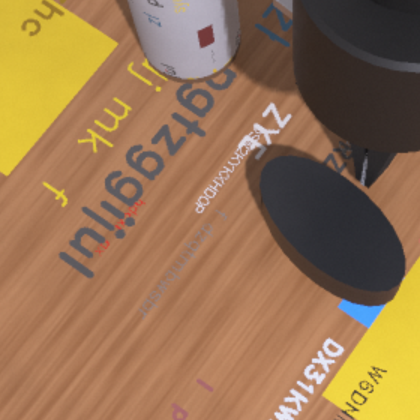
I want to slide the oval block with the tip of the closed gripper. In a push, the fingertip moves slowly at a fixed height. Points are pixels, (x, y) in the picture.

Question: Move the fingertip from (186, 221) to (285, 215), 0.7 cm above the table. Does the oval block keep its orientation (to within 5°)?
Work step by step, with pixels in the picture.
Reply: In the picture, it goes mostly right.
The center of mass is at (330, 231). Projected to the push's height, it's at (330, 236).
The push's line passes above the center of mass.
Pushing right, above the center of mass, turns it clockwise.
Answer: No
